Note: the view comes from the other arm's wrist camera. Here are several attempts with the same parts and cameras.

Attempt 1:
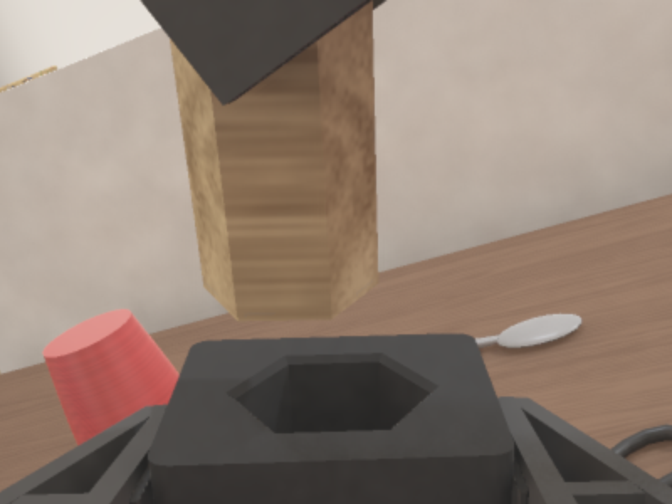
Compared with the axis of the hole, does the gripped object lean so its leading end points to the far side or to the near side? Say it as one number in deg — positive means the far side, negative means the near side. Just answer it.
7
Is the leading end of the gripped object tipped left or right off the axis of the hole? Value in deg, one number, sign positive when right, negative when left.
1
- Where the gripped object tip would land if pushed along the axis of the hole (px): (296, 383)

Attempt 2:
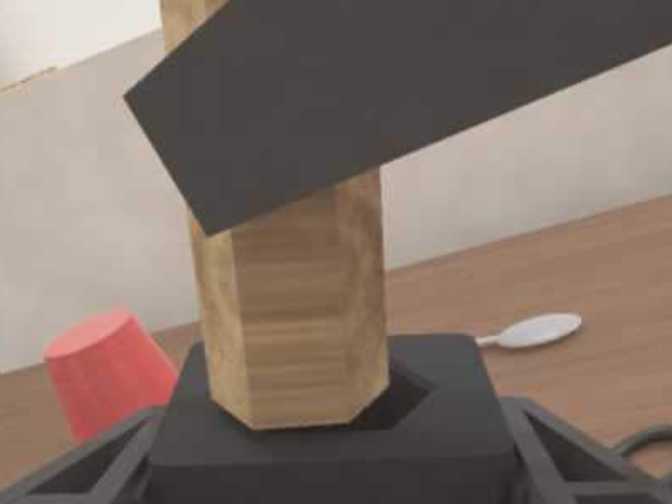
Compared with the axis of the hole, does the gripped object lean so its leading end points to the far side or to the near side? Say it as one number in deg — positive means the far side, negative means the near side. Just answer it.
0
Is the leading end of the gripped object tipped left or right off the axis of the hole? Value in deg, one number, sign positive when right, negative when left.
1
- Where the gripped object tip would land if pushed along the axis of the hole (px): (301, 406)

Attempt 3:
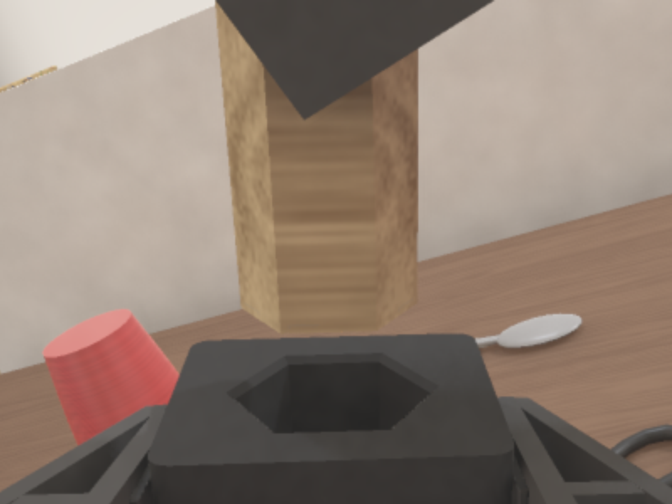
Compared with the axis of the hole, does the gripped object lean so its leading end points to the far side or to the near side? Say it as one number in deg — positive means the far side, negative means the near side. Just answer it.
0
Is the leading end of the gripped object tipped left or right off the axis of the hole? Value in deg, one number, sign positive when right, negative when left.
0
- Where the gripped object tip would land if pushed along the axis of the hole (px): (332, 389)

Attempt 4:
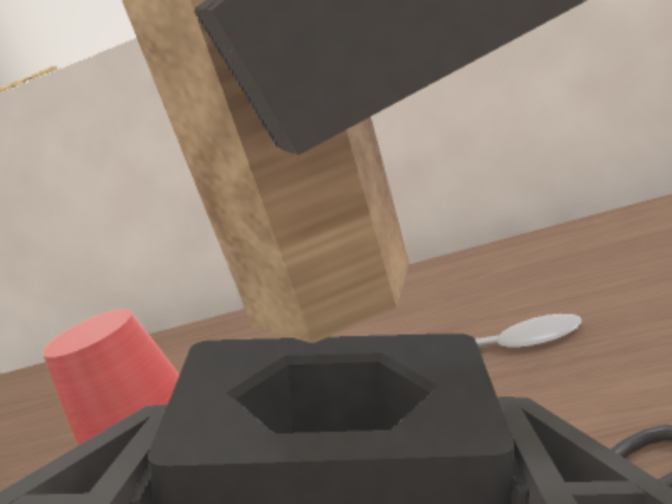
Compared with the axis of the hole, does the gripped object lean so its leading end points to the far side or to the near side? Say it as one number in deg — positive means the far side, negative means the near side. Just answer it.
11
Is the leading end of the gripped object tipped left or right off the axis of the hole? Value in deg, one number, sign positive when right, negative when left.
14
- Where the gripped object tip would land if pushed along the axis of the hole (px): (334, 377)

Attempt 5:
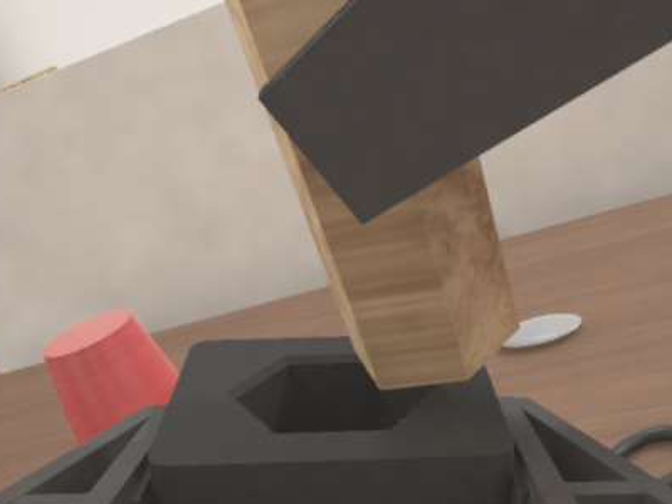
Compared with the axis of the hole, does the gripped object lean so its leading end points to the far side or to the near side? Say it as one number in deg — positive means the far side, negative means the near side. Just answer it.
11
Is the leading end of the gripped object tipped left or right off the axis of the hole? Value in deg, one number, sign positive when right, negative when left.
16
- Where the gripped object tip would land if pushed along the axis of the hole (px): (434, 385)

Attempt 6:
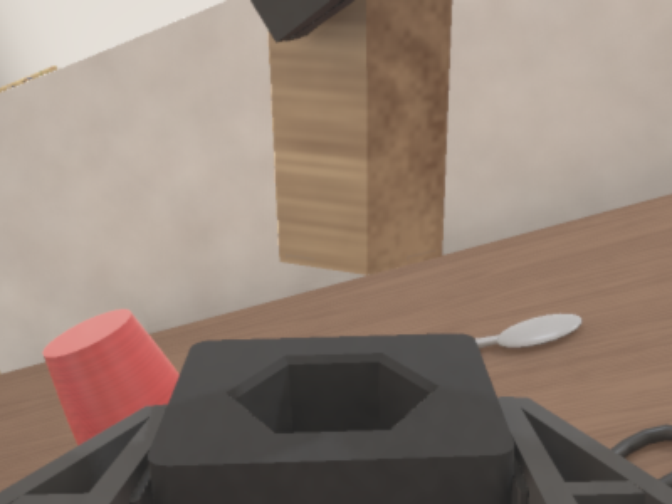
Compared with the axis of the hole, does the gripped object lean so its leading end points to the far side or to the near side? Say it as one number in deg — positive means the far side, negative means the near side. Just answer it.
3
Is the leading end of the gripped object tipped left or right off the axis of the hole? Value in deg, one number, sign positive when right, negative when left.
-1
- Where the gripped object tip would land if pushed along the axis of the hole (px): (360, 386)

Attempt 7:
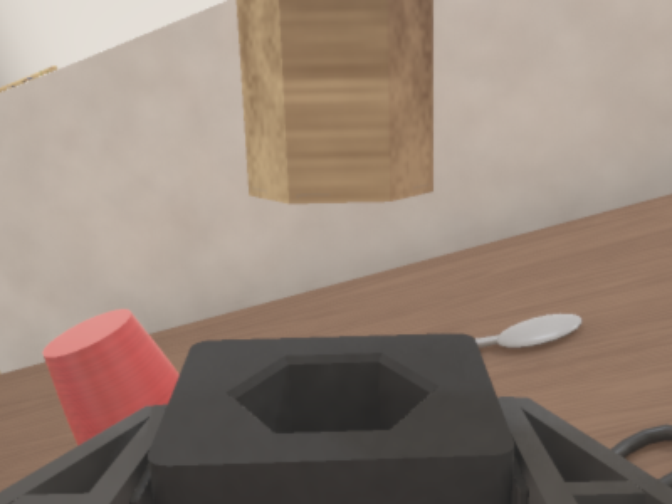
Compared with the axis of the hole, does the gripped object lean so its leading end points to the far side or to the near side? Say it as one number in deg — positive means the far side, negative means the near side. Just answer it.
-6
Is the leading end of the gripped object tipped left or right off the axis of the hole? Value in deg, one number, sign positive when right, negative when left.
0
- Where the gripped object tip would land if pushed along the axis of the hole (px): (347, 385)

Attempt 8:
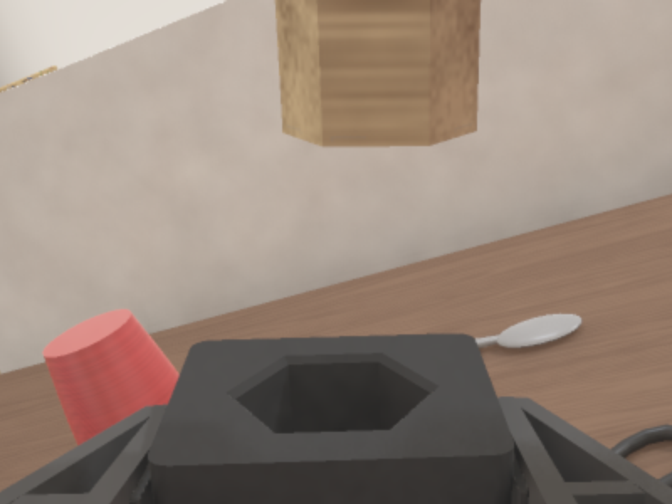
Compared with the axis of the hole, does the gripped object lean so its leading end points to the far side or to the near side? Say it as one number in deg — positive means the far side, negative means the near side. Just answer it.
0
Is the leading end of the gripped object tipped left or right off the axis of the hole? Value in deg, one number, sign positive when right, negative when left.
0
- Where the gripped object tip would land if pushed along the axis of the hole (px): (383, 393)
